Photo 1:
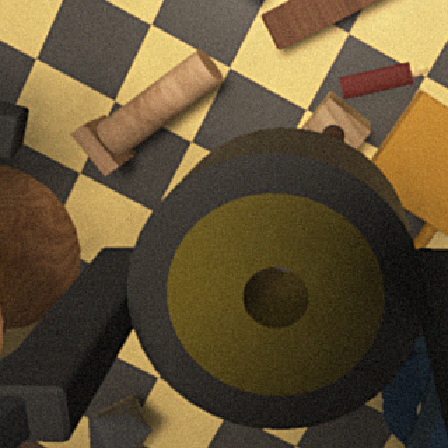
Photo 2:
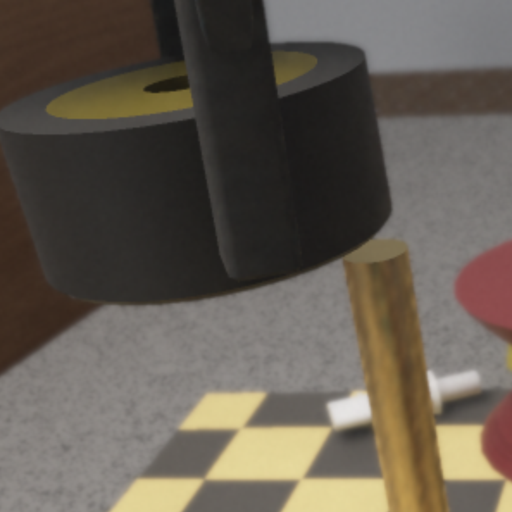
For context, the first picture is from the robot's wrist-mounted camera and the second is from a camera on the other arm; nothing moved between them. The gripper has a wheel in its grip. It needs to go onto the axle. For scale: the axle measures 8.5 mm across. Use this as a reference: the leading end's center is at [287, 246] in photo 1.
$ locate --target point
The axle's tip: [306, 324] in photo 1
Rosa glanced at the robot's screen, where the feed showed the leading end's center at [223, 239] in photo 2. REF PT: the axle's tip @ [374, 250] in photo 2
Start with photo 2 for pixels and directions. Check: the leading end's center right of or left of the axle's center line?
left

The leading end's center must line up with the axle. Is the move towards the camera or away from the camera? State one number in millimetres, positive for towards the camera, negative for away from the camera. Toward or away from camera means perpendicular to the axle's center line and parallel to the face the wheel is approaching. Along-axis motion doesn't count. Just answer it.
-5

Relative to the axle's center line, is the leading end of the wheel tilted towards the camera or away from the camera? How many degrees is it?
1° towards

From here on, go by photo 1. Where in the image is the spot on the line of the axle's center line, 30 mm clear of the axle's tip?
[290, 443]

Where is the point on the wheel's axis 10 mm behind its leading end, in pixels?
[281, 271]

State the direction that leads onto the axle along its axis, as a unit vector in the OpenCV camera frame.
[0.03, -0.20, 0.98]

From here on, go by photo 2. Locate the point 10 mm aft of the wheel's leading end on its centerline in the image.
[202, 156]

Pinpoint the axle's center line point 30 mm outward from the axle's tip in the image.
[332, 2]

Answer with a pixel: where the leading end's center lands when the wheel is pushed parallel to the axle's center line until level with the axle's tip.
[235, 288]

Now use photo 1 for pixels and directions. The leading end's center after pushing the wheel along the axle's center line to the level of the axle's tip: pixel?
[291, 231]
